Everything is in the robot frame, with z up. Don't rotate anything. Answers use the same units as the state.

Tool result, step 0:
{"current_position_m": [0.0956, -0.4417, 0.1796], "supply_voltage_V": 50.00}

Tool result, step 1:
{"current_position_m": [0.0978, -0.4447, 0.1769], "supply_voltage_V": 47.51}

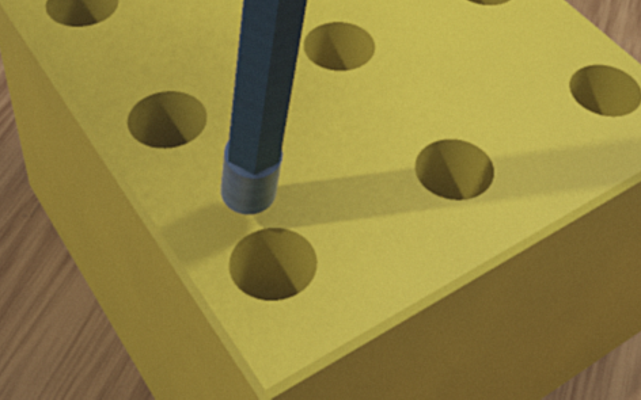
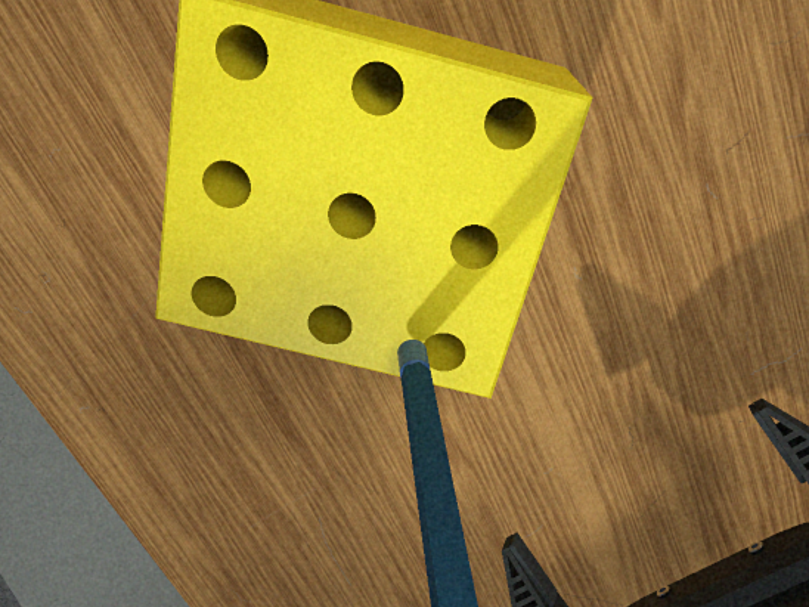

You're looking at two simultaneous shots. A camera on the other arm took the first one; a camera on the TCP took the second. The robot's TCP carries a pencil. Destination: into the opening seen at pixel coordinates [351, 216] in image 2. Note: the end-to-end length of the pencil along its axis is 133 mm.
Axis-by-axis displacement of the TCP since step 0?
[0.0022, -0.0030, -0.0027]

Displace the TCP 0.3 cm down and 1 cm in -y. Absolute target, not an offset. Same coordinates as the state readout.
[0.0978, -0.4547, 0.1739]

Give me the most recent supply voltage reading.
47.51 V
